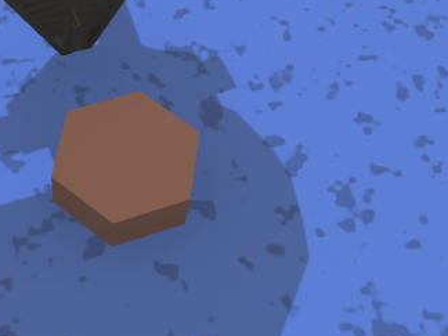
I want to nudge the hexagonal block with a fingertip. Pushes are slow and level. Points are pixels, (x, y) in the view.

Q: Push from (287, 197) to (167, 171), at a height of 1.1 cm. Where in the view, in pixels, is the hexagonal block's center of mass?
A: (125, 167)

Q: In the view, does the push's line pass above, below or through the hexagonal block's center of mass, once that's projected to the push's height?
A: Through it

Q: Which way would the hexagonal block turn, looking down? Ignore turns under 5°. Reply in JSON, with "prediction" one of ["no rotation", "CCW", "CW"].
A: {"prediction": "no rotation"}
